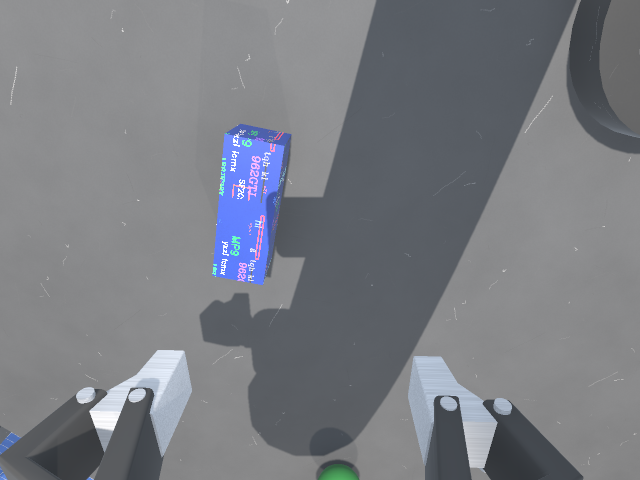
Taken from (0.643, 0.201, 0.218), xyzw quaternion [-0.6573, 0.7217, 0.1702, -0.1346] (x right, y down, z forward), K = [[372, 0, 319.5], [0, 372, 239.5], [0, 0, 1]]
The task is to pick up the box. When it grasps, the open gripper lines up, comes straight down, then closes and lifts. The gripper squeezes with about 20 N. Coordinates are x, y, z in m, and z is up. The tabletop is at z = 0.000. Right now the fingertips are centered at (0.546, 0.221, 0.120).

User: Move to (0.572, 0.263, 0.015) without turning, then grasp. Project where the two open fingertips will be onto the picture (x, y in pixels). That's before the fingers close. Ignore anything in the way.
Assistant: (170, 210) and (303, 211)

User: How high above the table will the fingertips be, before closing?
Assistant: 0.015 m

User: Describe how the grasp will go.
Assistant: It's held firmly, and lifts cleanly.

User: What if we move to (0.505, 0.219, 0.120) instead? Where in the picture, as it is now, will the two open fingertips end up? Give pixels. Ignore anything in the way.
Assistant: (218, 450) and (414, 456)

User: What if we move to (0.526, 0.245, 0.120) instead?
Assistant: (139, 414) and (344, 420)
